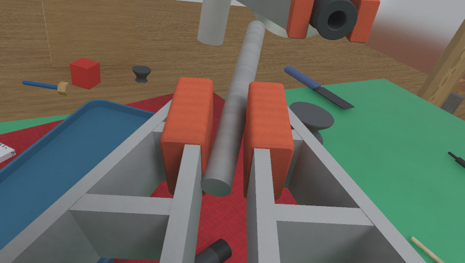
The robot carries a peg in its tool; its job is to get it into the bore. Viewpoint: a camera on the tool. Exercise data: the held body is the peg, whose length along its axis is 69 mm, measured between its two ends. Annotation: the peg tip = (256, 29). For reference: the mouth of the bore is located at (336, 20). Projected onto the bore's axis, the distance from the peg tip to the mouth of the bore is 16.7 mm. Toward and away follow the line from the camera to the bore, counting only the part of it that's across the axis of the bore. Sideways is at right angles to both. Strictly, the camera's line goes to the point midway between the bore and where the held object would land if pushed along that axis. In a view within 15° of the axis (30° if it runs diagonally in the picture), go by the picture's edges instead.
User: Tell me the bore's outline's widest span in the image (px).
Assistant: 20 px
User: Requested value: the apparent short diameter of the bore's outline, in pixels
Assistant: 16 px
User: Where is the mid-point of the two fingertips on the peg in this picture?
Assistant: (229, 109)
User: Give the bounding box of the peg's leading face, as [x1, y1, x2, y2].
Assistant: [247, 20, 265, 37]
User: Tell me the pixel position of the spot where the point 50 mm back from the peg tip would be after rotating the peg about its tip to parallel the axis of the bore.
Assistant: (265, 102)
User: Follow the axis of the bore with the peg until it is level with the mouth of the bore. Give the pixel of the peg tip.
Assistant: (254, 15)
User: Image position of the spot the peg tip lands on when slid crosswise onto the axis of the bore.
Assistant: (348, 34)
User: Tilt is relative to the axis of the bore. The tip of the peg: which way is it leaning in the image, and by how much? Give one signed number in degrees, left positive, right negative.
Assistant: -12°
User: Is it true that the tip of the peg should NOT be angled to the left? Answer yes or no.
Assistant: no
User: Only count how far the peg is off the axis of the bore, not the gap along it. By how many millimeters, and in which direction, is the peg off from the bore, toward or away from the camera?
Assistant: 19.9 mm toward the camera
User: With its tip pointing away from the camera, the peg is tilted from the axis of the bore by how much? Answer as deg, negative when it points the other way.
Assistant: -2
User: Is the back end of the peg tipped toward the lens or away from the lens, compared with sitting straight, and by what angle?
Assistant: Away from the lens, 2°
